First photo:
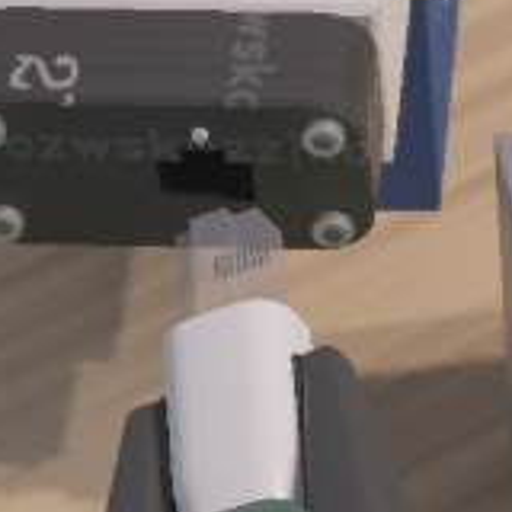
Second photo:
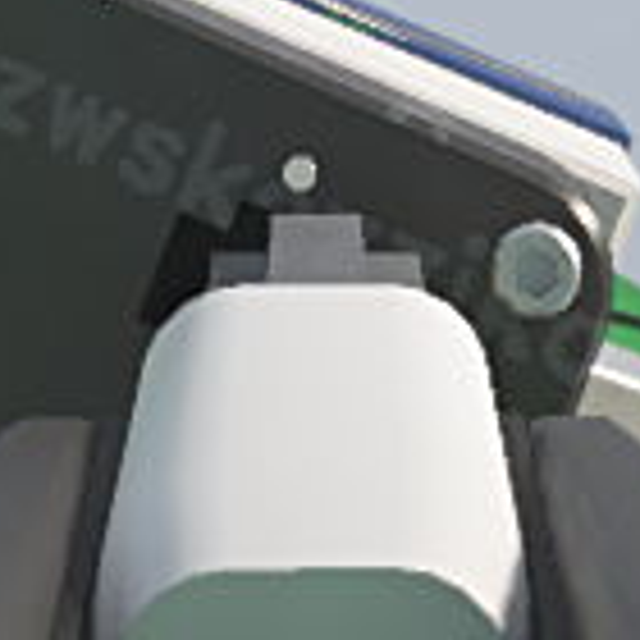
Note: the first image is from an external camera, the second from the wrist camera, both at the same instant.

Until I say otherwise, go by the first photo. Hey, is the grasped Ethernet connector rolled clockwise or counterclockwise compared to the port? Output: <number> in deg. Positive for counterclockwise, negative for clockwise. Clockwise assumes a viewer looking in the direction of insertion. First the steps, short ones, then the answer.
Across its tip, its midline runs from [187, 247] to [269, 218]
Matched to the port, that would run from [182, 237] to [274, 227]
So it's rolled about 22° counterclockwise
So: 22

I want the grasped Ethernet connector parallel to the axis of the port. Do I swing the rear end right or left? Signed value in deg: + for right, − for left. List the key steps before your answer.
Tip at [228, 232]
30 mm back along its center line: [245, 440]
If it were straight, that would be at [200, 420]
The difference has a component of 47.4 px right
At about 8.39 px/mm, that's 47.4 / 8.39 = 5.6 mm
Its rear end leans asin(5.6 / 30) = 11° that way, so its tip points left
So: -11

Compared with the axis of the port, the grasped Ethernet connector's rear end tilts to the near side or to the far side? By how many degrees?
7° to the far side

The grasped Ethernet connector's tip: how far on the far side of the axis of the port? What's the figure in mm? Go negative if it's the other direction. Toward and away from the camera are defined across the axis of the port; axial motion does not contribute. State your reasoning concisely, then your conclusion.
Tip at [228, 232], port at [206, 181]
Gap along the axis ≈ 11.9 mm
Pushed straight in, it lands at [238, 162]
Its miss has a component of 22.7 px to the near side
Scale that way ≈ 5.26 px/mm
Offset = 22.7 / 5.26 = 4.3 mm
So: -4.3

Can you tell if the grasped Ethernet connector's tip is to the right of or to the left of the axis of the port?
right

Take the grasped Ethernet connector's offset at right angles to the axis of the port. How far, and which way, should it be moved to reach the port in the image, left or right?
3.8 mm left

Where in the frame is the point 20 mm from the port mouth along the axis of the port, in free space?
[187, 299]

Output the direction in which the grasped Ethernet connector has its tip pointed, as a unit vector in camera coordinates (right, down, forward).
[-0.12, -0.81, 0.57]

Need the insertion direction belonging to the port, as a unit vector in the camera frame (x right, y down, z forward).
[0.05, -0.72, 0.69]

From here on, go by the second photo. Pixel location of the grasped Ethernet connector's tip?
[315, 310]

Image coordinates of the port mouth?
[245, 306]

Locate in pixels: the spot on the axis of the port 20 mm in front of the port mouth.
[197, 363]

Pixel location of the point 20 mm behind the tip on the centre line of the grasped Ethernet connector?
[314, 465]

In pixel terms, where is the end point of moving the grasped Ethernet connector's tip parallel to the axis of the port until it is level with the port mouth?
[334, 281]
